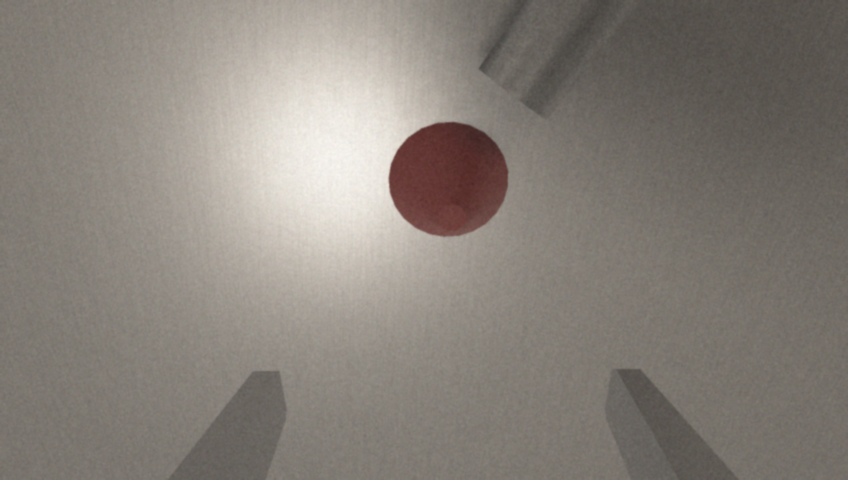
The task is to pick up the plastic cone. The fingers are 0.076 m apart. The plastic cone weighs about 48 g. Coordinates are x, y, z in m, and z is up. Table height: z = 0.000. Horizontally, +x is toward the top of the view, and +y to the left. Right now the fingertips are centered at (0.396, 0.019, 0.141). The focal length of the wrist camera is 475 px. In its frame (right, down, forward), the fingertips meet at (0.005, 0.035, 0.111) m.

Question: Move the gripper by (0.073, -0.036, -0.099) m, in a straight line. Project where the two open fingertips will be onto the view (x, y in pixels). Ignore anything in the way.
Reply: (435, 37) and (649, 33)

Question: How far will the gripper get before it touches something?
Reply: All the way

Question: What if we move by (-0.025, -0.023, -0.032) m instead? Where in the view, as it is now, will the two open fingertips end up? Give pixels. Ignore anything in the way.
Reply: (394, 378) and (634, 377)

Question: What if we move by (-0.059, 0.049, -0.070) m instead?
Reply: (231, 379) and (410, 378)
